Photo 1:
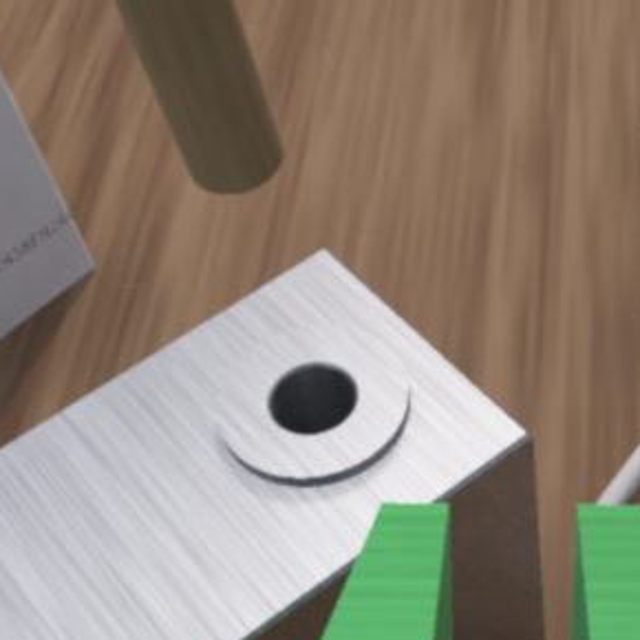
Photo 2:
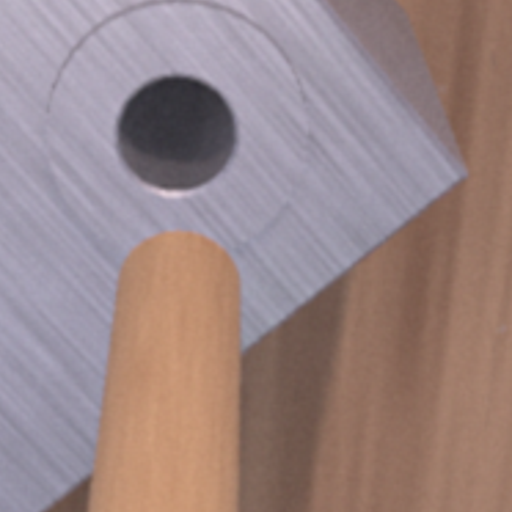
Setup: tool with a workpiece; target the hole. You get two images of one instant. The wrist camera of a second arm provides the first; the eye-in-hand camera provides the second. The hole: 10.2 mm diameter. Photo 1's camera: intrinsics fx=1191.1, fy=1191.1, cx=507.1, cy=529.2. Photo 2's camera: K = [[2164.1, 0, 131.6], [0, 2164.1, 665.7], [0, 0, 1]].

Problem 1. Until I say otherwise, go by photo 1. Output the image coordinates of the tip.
[240, 168]
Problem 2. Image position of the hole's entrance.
[312, 398]
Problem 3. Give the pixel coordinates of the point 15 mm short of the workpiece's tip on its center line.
[187, 31]
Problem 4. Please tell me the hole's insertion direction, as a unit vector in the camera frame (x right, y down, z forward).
[0.05, 0.53, 0.85]
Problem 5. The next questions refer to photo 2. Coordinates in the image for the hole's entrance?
[176, 136]
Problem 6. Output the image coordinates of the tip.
[179, 282]
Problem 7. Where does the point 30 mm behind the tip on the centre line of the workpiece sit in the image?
[165, 482]
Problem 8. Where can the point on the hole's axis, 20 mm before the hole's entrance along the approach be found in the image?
[179, 214]
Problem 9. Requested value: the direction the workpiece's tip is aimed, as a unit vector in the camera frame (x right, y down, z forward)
[0.05, -0.55, 0.83]
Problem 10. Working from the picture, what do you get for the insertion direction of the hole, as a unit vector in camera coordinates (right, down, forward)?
[0.01, -0.52, 0.86]
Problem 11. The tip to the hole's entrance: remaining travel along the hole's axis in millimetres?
34.5 mm
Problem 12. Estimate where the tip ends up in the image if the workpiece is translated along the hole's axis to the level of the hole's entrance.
[175, 136]
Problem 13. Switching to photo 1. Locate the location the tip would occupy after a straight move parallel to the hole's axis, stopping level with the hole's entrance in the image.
[312, 398]
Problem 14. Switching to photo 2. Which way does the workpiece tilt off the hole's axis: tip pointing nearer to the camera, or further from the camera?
nearer
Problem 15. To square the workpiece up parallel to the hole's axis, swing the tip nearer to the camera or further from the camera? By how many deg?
further, 2.5°
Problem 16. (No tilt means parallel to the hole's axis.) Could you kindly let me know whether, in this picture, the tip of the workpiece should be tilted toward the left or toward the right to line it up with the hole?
The tip should be tilted toward the left.
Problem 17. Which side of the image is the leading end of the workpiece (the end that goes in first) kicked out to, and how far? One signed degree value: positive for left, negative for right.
-2.3°
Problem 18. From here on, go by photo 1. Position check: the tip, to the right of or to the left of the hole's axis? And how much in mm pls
left, 0.1 mm
